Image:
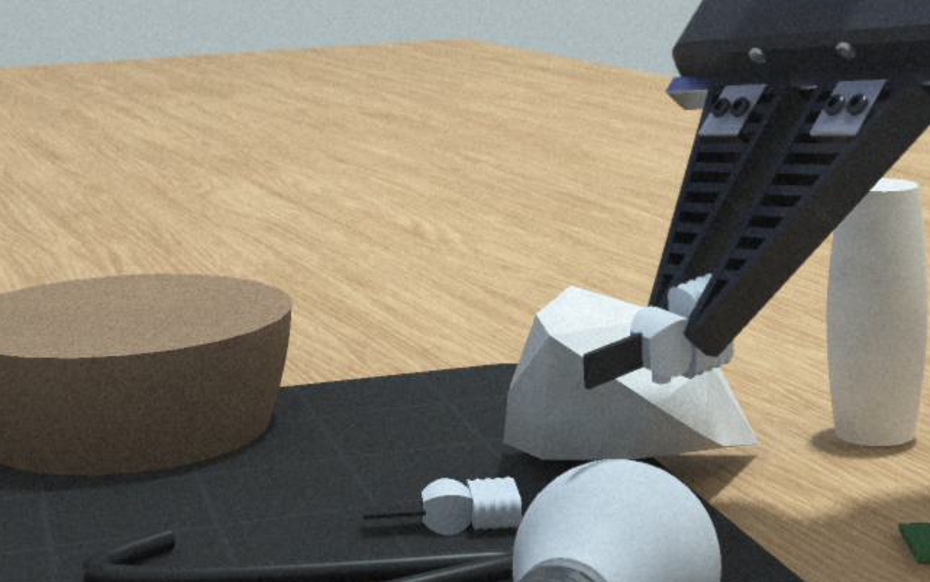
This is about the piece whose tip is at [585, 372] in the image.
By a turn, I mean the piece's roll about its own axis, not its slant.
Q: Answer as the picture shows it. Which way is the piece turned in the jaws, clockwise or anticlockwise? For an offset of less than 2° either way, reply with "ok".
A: clockwise
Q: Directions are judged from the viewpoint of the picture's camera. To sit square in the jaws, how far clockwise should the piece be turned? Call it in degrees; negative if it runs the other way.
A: -12
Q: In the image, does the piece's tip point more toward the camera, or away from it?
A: toward
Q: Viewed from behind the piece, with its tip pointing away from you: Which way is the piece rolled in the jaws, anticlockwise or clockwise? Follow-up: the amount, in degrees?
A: anticlockwise, 12°
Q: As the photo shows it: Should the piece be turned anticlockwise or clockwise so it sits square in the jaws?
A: anticlockwise
